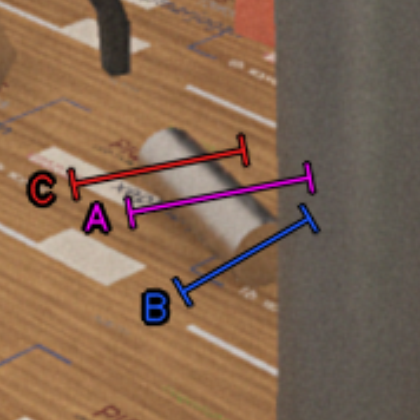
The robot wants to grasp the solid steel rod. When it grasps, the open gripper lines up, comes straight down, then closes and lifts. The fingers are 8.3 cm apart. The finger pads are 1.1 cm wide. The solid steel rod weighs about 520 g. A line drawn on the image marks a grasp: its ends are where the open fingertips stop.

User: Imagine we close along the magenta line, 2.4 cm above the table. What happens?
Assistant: It slips out of the fingers as they lift.
